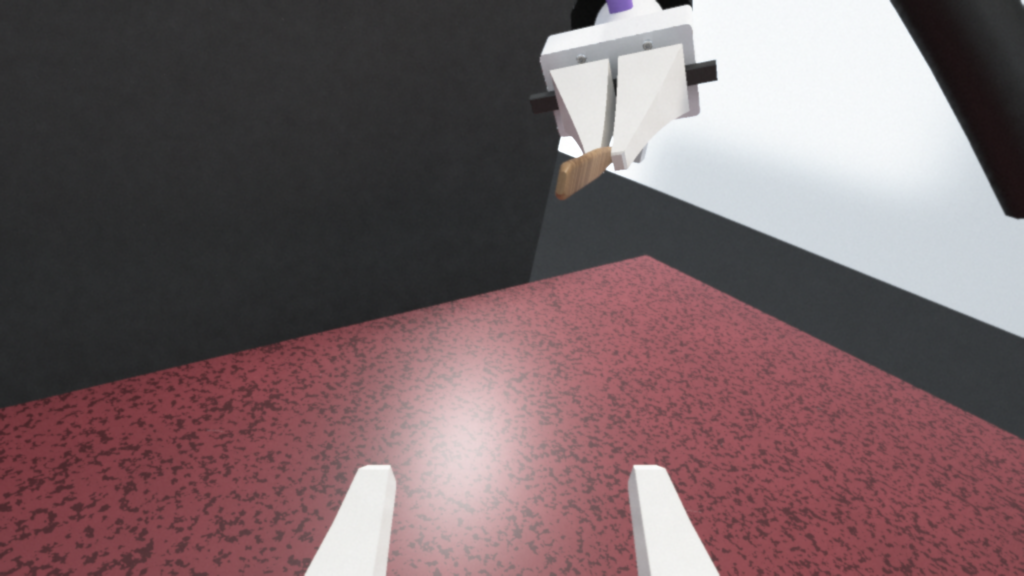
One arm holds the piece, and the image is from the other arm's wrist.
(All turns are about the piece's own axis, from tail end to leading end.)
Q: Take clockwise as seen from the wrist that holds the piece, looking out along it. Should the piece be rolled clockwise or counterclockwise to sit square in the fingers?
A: Clockwise
